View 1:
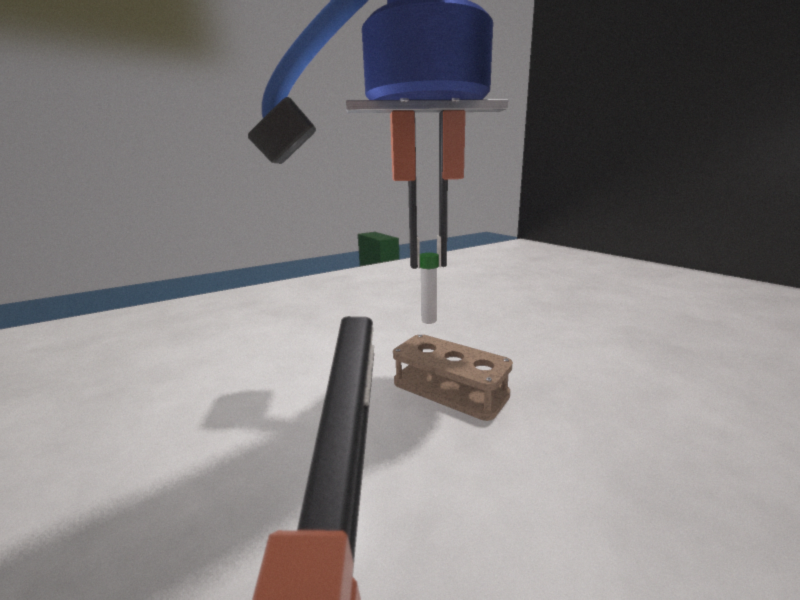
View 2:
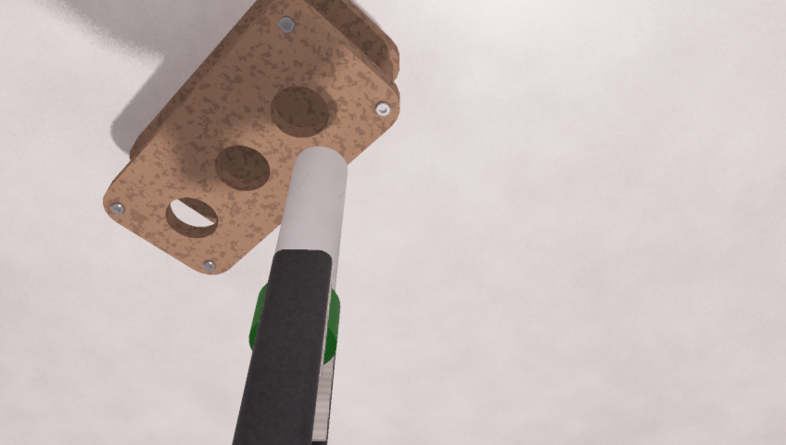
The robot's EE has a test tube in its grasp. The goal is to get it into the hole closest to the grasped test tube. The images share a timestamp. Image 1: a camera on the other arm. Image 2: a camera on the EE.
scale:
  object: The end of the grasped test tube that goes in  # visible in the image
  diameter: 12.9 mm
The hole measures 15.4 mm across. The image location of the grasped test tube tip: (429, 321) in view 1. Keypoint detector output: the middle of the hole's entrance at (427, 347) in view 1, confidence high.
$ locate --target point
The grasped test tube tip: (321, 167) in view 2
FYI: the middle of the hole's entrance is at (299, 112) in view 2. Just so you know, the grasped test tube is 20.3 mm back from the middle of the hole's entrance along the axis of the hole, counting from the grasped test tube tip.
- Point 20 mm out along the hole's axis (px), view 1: (426, 325)
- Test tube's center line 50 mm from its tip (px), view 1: (428, 261)
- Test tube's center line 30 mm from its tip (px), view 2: (308, 248)
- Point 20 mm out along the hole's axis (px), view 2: (289, 154)
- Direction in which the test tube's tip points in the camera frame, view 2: [0.00, -0.63, 0.78]
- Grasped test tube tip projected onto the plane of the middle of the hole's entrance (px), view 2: (328, 124)
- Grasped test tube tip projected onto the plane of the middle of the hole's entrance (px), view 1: (429, 343)
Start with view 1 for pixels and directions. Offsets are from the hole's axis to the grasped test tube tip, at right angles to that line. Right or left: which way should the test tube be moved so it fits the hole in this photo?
left
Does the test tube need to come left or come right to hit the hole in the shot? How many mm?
Left, 1.8 mm
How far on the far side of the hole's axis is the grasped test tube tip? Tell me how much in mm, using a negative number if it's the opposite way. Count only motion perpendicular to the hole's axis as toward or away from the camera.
7.9
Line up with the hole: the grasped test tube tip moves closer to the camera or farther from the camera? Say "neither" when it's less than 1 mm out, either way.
Closer
